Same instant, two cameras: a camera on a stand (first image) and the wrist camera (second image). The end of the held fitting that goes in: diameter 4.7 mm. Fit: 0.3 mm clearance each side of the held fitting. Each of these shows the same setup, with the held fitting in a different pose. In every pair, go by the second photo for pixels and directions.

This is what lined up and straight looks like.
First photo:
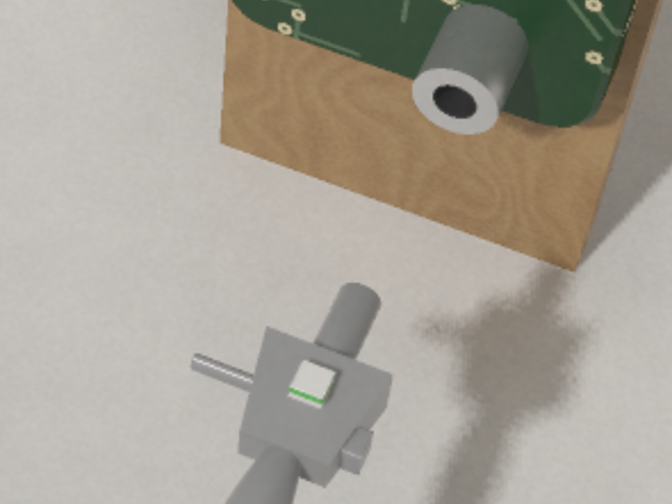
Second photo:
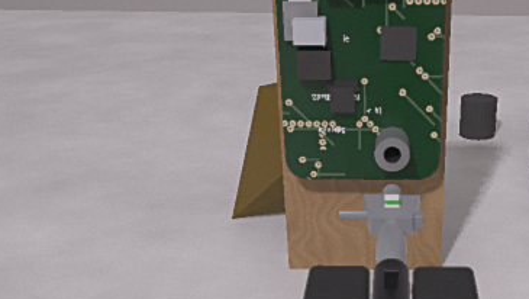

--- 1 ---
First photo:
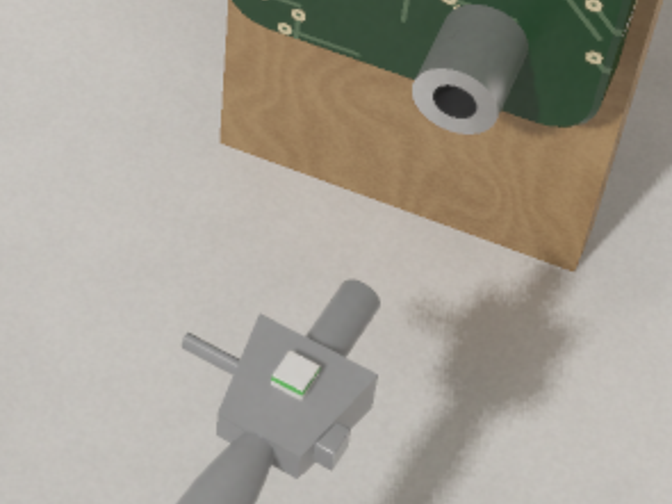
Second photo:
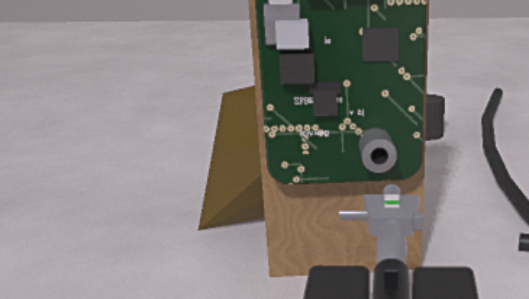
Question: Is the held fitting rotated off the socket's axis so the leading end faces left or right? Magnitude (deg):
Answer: right, 7 deg
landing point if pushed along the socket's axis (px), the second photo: [379, 156]
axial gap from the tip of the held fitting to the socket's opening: 28.8 mm

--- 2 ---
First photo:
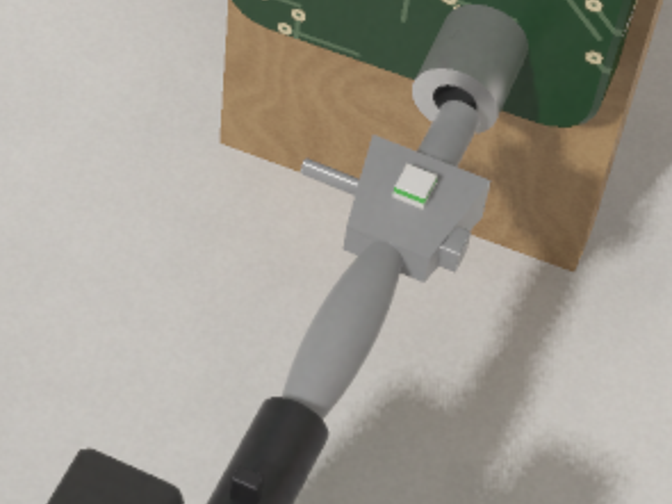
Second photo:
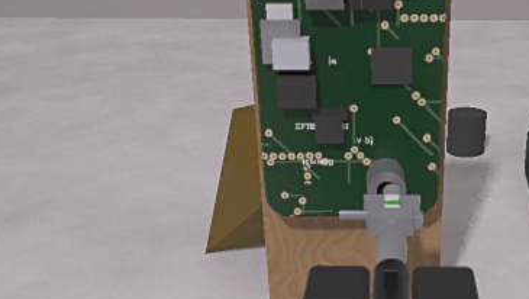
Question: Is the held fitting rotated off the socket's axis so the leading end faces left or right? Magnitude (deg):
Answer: right, 2 deg
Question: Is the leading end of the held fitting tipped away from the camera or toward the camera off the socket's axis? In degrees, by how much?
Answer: 0 deg
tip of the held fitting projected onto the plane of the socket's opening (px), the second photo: [391, 190]
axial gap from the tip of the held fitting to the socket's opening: 1.7 mm

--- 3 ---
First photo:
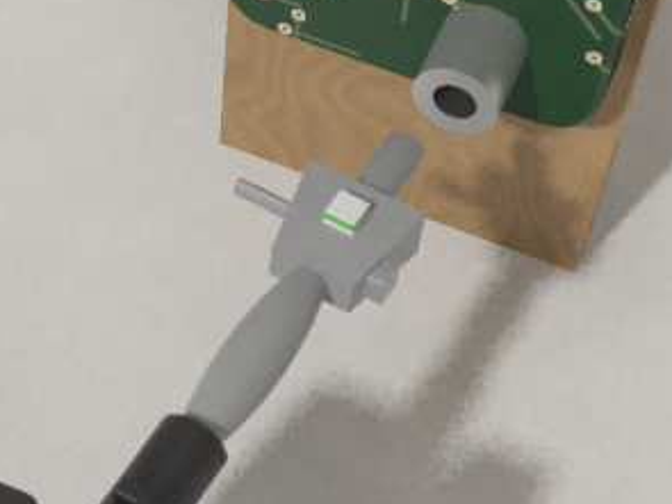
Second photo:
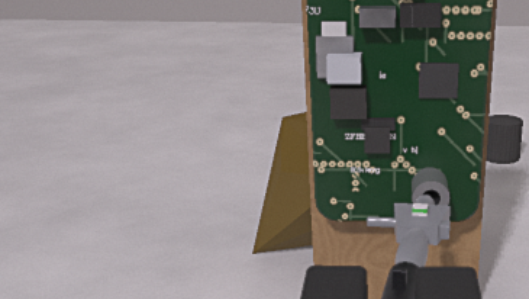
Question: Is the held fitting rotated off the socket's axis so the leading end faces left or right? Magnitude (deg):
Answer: right, 7 deg
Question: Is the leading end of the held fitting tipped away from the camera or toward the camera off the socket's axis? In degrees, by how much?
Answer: away, 3 deg
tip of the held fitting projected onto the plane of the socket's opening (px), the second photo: [423, 187]
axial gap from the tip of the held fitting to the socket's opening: 11.1 mm

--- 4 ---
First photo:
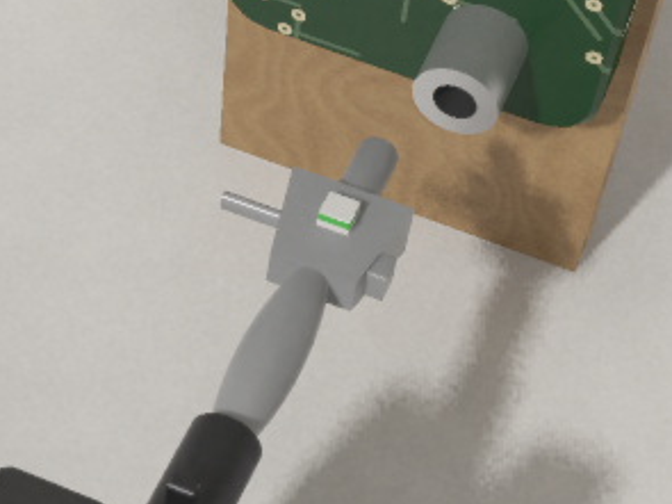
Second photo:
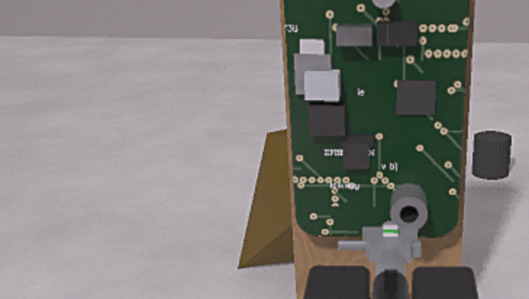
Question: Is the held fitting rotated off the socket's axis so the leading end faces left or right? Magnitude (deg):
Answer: left, 1 deg
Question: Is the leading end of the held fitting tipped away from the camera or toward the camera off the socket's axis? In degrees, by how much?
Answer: away, 8 deg
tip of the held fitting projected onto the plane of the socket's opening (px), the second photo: [390, 214]
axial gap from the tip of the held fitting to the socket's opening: 10.4 mm

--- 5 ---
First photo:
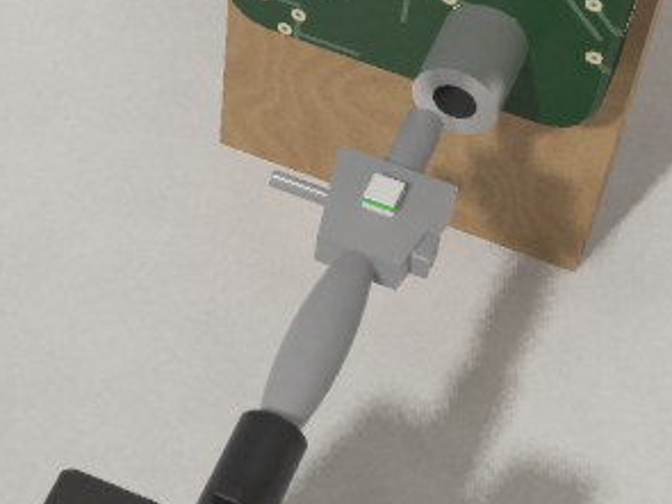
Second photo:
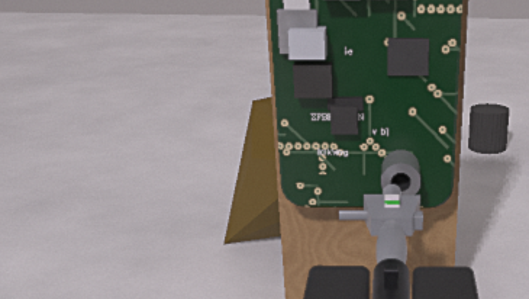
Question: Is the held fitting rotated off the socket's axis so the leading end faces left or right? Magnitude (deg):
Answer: 0 deg
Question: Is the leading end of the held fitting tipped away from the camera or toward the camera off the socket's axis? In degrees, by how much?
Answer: 0 deg
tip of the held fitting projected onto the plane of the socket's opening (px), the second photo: [391, 188]
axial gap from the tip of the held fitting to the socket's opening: 2.7 mm
